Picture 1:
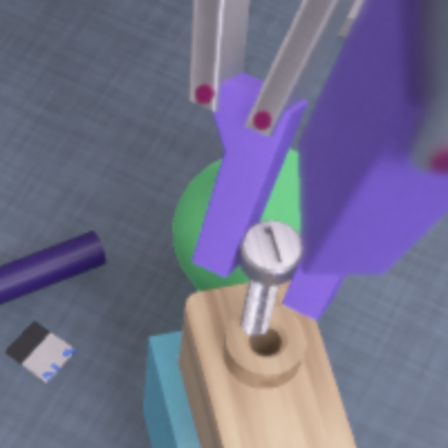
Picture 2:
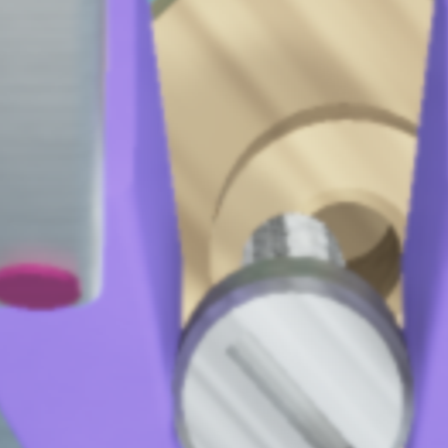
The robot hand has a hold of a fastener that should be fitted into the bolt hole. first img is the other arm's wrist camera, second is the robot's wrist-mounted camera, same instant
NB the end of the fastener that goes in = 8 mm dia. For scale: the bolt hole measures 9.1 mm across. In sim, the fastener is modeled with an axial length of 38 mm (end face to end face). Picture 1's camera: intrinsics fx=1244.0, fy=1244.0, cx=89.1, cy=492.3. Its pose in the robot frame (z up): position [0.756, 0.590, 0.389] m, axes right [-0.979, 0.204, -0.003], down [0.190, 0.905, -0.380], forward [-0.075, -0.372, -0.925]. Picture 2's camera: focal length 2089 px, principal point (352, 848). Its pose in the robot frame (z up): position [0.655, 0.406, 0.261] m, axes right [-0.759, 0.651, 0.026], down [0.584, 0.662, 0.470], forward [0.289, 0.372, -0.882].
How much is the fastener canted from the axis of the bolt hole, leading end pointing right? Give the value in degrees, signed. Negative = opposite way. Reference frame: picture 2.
0

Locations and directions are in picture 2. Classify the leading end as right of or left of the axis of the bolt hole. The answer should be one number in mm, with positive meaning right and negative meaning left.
-4

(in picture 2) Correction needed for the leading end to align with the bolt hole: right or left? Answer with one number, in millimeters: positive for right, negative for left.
4

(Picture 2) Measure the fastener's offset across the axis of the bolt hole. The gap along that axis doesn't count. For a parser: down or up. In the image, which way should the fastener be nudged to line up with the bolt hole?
down

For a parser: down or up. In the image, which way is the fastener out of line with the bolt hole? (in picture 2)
up
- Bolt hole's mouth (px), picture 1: (266, 339)
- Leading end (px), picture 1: (254, 323)
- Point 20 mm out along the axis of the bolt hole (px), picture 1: (276, 300)
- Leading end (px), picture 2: (292, 262)
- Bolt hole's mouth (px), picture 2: (347, 263)
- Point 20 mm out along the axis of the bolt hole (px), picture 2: (353, 326)
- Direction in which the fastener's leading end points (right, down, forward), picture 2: [-0.03, -0.48, 0.88]
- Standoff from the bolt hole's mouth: 3 mm
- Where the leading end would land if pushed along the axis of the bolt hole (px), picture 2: (292, 253)
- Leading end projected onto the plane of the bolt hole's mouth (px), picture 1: (253, 329)

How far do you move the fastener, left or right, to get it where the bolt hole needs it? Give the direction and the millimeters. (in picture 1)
4 mm right

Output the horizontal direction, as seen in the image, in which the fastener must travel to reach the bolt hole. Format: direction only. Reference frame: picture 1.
right

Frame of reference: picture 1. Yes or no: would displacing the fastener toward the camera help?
Yes

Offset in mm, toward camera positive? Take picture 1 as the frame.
-2 mm
